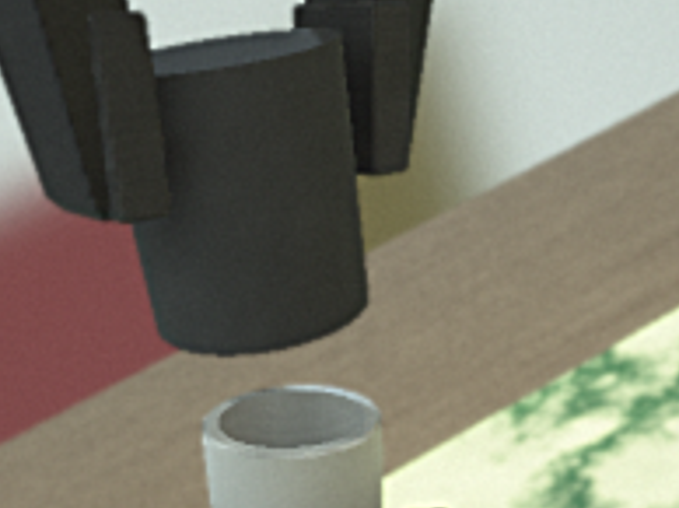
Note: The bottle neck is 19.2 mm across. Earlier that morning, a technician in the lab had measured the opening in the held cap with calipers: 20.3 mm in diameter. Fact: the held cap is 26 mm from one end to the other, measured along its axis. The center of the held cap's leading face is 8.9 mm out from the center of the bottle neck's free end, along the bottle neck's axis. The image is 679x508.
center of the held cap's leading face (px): (263, 312)
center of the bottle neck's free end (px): (291, 417)
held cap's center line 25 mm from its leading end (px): (218, 60)
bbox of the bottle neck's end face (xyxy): [201, 384, 381, 455]
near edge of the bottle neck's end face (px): (295, 455)
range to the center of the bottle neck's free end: 9.9 cm
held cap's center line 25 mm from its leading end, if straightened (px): (244, 56)
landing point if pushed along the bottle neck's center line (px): (269, 388)
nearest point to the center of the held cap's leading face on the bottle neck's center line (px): (286, 335)
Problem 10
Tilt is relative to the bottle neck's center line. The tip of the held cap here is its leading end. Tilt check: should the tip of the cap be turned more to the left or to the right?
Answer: left
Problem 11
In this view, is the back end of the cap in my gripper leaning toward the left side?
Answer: Yes
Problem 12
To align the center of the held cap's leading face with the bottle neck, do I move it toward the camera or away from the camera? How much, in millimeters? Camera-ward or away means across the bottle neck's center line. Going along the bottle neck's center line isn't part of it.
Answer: toward, 9 mm
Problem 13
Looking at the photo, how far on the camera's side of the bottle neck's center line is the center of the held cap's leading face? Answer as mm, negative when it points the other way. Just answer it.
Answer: -9
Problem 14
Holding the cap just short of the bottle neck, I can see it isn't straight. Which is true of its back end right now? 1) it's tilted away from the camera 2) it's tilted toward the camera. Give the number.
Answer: 2
